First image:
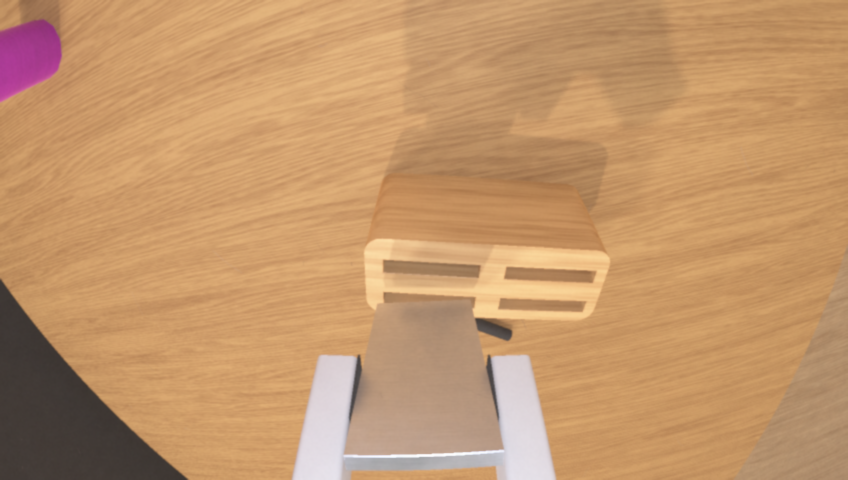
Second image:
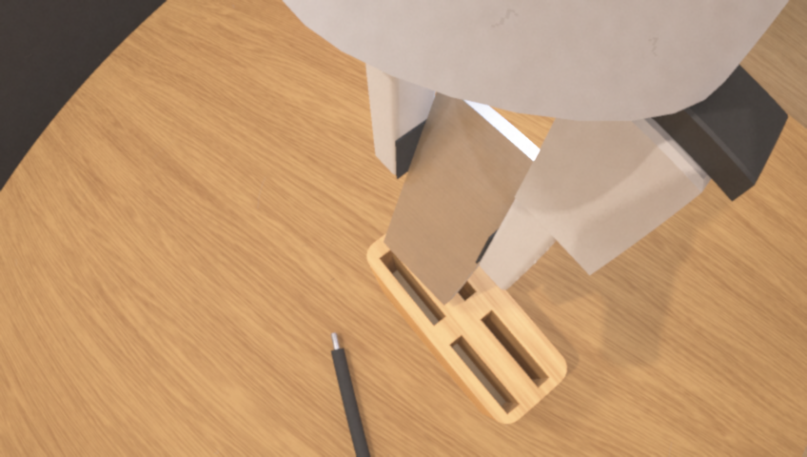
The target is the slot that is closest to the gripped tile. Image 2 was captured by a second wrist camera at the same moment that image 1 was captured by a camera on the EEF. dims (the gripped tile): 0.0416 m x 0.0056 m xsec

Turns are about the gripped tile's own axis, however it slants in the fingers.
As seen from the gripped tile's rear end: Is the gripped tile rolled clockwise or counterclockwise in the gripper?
counterclockwise
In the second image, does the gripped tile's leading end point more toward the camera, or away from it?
away
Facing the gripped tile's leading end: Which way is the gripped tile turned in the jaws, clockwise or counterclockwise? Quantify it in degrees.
3° clockwise
